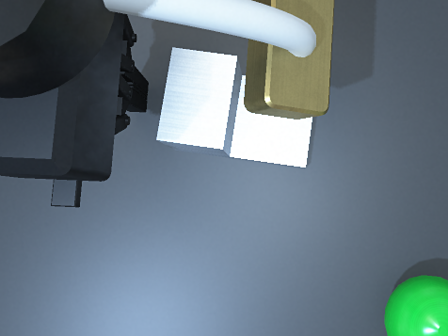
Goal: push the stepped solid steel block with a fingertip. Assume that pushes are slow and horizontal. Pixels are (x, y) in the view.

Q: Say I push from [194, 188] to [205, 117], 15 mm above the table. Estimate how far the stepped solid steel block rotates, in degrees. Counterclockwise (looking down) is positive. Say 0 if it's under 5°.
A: -21
